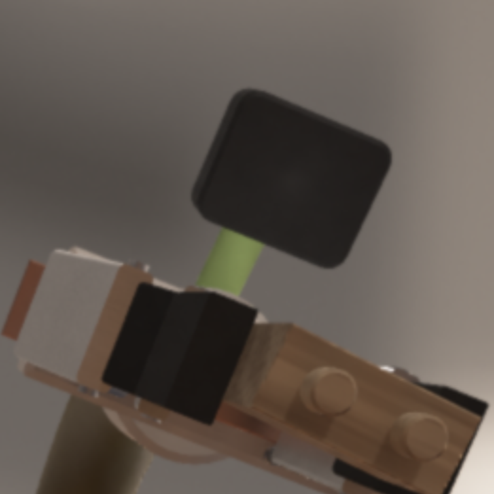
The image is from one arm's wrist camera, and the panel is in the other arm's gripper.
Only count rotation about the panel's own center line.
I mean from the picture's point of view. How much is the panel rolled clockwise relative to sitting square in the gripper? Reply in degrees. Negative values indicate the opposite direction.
+4
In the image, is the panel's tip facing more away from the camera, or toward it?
toward
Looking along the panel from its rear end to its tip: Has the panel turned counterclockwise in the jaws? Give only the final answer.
yes
